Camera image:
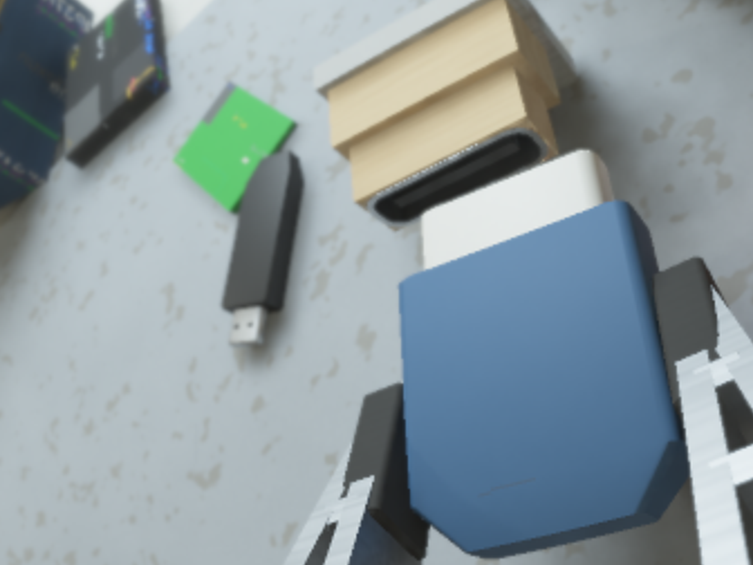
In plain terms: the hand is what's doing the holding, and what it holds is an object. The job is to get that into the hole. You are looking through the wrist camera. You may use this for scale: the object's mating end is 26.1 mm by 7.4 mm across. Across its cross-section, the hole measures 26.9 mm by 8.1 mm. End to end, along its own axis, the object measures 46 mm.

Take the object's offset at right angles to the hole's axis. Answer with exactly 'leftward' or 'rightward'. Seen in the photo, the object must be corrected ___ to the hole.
leftward
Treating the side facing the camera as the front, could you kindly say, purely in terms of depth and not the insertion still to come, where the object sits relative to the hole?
In front of it
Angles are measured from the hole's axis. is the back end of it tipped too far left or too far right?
left
